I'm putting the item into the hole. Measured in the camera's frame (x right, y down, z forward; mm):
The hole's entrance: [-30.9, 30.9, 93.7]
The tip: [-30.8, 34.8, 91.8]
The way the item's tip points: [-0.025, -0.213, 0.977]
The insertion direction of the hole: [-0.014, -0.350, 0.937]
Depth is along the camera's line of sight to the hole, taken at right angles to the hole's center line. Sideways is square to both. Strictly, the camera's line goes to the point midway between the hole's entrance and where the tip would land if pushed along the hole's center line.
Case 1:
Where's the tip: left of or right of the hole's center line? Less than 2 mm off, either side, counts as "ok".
ok

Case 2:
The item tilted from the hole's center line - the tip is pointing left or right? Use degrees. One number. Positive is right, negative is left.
2.9

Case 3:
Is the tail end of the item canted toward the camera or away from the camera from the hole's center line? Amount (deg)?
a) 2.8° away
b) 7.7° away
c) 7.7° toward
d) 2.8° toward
c

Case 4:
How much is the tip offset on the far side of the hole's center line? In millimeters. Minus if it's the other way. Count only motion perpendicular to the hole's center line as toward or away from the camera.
3
